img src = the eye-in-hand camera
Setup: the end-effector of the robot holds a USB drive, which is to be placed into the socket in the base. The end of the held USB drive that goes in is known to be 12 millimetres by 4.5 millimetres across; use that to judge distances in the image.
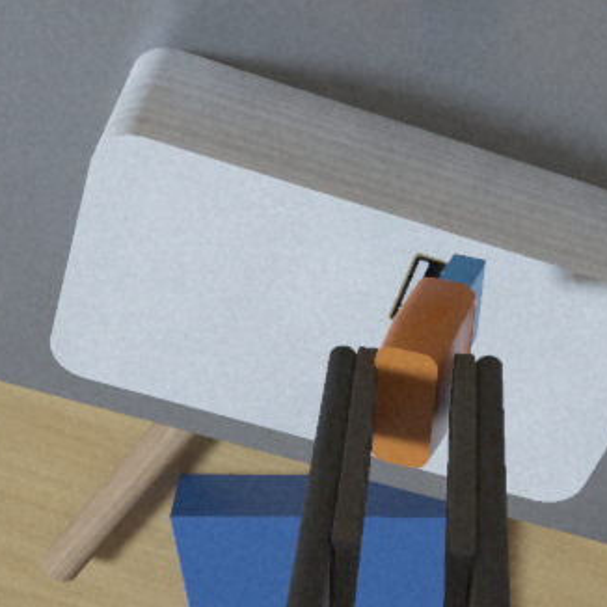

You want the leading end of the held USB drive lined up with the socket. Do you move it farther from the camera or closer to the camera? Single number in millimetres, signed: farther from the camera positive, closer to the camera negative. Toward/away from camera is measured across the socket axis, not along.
9.6

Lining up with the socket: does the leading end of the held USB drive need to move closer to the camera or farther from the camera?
Farther

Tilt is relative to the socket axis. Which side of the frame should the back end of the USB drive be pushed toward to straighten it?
Right

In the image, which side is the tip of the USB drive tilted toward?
Right

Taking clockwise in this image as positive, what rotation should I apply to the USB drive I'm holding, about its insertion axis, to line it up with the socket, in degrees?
+16°

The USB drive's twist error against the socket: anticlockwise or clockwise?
The twist error is anticlockwise.

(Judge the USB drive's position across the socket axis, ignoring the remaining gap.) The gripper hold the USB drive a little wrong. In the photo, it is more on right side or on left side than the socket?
Right side

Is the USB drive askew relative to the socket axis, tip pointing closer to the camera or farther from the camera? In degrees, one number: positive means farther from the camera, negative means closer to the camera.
9

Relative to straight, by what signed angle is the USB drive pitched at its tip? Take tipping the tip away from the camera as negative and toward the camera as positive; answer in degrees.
-9°

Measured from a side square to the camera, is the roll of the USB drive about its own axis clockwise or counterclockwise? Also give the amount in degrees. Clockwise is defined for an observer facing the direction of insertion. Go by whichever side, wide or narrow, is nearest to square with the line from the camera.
20 deg counterclockwise
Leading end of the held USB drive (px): [465, 295]
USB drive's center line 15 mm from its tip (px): [435, 349]
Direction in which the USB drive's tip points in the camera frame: [0.26, -0.46, 0.85]
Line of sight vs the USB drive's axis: 31 deg
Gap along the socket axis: 13.1 mm
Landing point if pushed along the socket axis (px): [466, 239]
